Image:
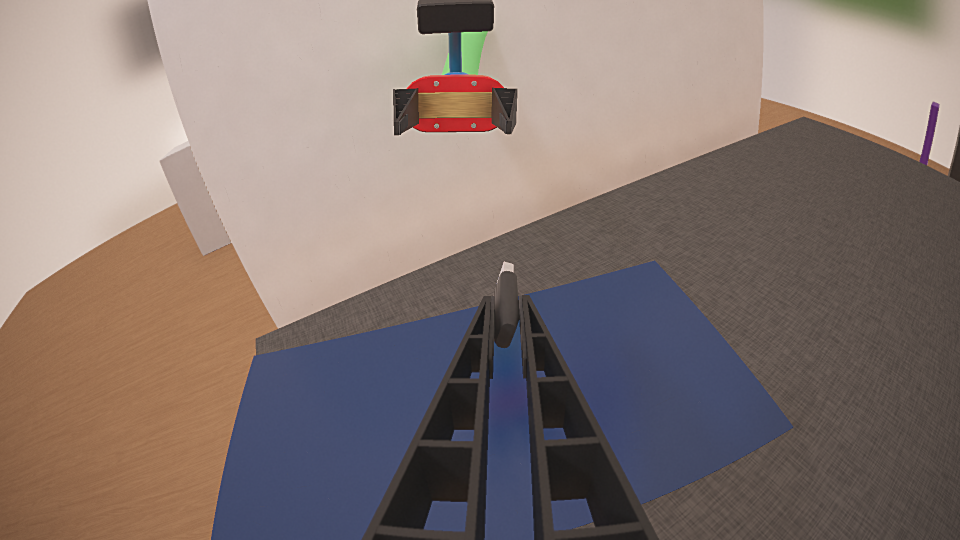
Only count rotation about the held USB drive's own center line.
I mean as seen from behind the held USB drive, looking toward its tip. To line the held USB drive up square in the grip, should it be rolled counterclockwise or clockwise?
Counterclockwise
